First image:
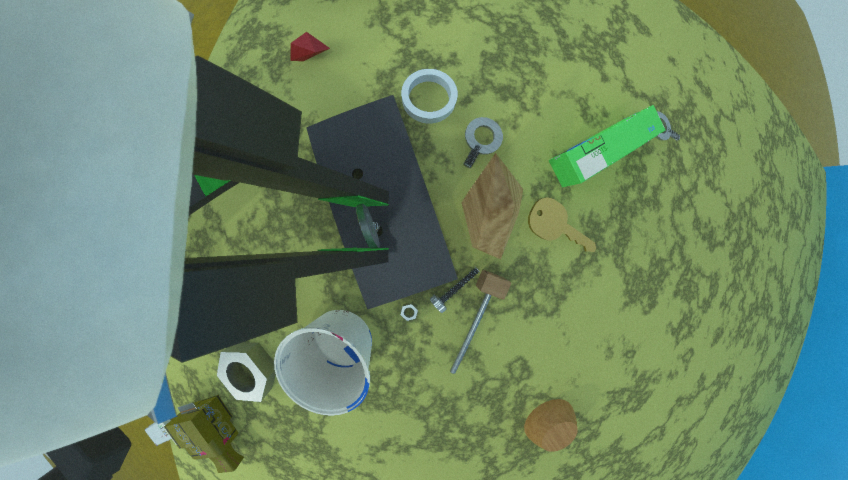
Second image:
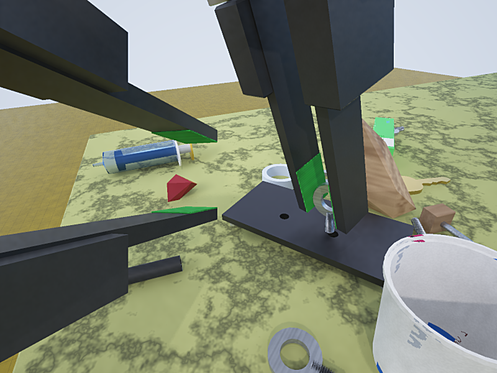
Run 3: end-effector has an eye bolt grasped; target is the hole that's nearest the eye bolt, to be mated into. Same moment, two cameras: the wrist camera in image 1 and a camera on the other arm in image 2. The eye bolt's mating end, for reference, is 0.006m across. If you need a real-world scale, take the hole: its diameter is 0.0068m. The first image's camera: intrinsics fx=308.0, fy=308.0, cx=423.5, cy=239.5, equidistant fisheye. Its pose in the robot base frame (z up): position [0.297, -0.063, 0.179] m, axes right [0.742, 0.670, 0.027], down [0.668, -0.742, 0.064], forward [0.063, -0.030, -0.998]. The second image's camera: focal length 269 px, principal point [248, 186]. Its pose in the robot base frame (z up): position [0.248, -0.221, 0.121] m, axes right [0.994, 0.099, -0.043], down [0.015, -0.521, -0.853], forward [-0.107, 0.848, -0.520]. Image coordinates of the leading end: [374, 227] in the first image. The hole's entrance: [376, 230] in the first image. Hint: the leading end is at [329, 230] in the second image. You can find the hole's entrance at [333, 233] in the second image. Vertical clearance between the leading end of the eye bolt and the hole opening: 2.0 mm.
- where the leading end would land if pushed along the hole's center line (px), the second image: [329, 232]
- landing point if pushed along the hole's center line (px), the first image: [375, 227]
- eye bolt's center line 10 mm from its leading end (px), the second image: [330, 218]
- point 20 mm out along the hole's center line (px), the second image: [336, 208]
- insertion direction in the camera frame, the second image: [0.04, 0.85, 0.52]
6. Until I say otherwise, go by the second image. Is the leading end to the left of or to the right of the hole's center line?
left
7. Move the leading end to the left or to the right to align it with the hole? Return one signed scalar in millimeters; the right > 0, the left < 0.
2.5
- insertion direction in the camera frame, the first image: [-0.03, -0.06, 1.00]
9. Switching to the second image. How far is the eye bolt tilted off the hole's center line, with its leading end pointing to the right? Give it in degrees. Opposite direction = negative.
2.5
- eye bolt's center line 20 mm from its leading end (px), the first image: [368, 226]
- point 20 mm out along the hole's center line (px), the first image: [372, 232]
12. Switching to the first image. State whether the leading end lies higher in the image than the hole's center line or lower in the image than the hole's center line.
higher
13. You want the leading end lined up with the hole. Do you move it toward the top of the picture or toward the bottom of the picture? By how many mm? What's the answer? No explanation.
down, 2.2 mm
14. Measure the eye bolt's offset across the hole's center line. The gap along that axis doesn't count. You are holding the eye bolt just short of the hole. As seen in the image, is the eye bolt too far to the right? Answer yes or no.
No
